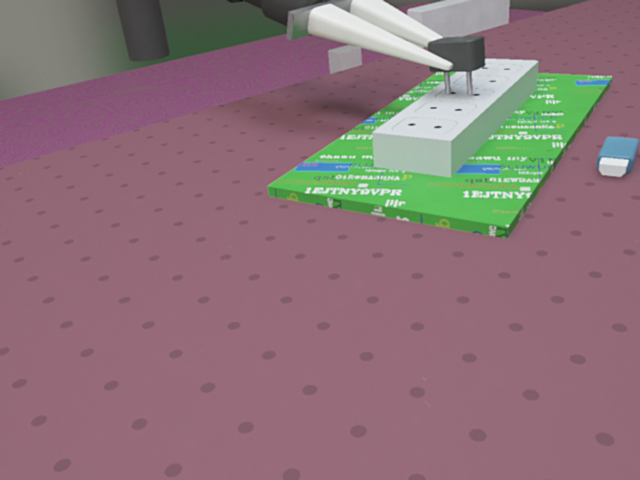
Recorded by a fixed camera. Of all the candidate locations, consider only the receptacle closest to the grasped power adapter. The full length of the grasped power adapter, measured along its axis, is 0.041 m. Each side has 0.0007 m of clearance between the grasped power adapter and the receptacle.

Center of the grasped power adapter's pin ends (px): (459, 94)
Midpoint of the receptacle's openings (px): (464, 93)
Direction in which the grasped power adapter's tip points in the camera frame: [0.16, 0.91, 0.39]
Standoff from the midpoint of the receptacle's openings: 1.3 mm
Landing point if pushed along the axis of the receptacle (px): (459, 96)
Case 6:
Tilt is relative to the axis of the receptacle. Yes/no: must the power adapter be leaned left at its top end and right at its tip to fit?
no
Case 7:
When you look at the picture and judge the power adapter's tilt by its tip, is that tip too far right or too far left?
The tip is too far right.
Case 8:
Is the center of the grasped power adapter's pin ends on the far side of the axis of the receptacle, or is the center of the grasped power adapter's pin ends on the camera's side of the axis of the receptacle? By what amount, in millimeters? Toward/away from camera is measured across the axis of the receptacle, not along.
Hard to tell from this view: somewhere between 11.0 mm to the camera's side and 1.0 mm to the far side. A closer look or another angle would help.
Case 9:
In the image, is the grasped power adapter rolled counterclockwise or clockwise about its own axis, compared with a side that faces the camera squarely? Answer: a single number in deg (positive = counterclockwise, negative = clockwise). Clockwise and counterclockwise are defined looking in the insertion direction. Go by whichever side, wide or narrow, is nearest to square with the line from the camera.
-32
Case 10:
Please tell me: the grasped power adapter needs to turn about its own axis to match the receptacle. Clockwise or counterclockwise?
Counterclockwise
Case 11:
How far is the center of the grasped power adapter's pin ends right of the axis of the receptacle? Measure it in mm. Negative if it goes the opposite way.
-4.0
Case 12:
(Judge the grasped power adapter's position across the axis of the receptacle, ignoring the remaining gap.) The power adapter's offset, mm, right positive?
-4.0 mm
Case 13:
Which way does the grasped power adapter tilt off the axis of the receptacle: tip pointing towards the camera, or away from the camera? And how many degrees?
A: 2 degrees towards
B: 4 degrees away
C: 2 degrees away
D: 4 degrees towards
D
